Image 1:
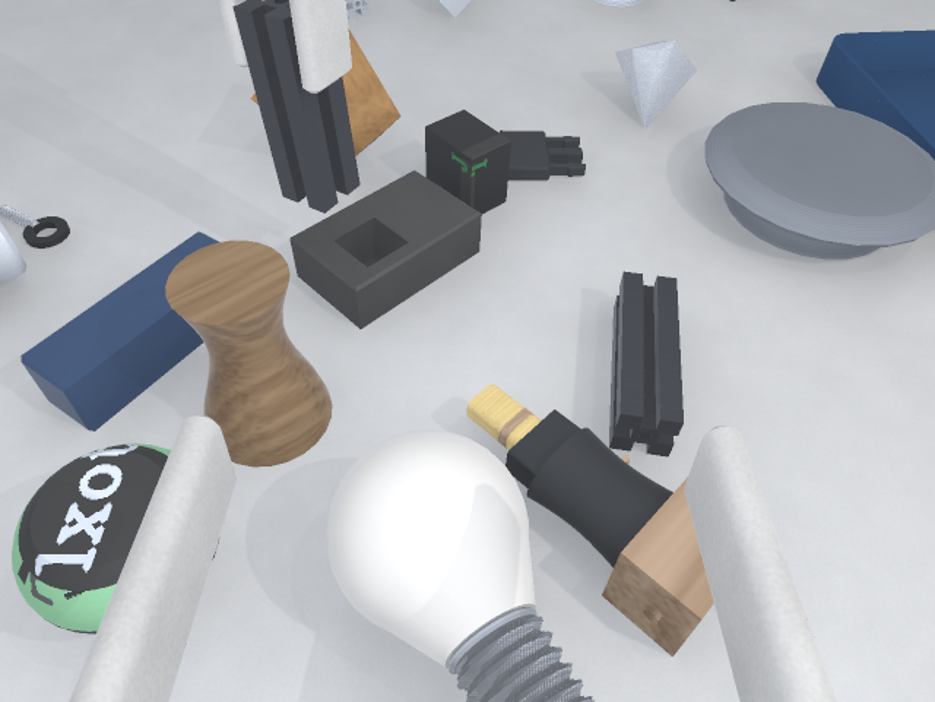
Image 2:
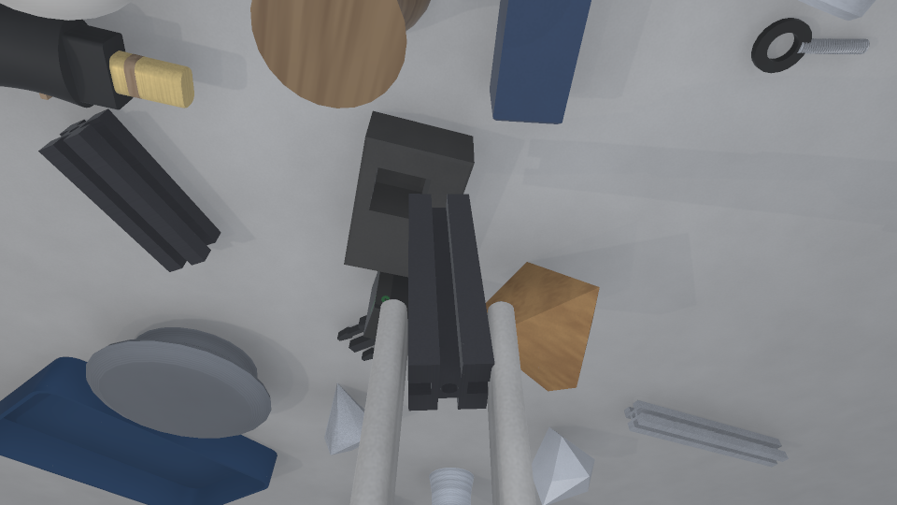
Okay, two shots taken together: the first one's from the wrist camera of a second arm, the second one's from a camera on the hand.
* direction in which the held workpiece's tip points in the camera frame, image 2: [-0.06, -0.67, 0.74]
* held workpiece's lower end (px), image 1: (321, 190)
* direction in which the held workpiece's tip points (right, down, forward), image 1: [0.03, 0.68, 0.73]
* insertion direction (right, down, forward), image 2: [0.01, -0.67, 0.74]
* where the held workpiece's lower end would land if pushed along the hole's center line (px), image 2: (439, 182)
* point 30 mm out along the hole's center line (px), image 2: (391, 246)
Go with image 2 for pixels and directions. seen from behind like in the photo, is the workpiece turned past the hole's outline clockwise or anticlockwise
anticlockwise
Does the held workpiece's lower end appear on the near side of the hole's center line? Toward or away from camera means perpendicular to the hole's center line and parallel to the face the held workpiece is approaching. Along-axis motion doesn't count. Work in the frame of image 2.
yes
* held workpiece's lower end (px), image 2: (438, 217)
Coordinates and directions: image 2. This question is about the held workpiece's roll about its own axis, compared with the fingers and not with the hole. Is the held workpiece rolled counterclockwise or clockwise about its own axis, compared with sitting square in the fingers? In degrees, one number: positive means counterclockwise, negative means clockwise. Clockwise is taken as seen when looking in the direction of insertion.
-2
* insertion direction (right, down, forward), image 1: [-0.03, 0.65, 0.76]
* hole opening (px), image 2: (399, 195)
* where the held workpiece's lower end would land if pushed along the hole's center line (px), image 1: (328, 236)
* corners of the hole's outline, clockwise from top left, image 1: (333, 240), (374, 217), (408, 242), (367, 267)
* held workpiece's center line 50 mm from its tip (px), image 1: (293, 56)
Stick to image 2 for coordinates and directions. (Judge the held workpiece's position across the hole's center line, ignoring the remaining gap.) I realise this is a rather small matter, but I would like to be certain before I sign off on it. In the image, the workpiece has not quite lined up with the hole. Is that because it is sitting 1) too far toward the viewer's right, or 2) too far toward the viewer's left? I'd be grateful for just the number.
1
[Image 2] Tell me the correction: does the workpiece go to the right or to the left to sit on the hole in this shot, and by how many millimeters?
To the left, 15 millimeters
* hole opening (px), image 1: (371, 241)
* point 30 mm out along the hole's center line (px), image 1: (365, 176)
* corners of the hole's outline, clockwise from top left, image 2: (377, 167), (431, 179), (419, 221), (369, 210)
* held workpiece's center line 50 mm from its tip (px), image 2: (445, 333)
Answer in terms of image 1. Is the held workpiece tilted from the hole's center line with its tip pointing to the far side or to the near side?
near side
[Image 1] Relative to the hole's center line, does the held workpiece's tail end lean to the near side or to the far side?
far side
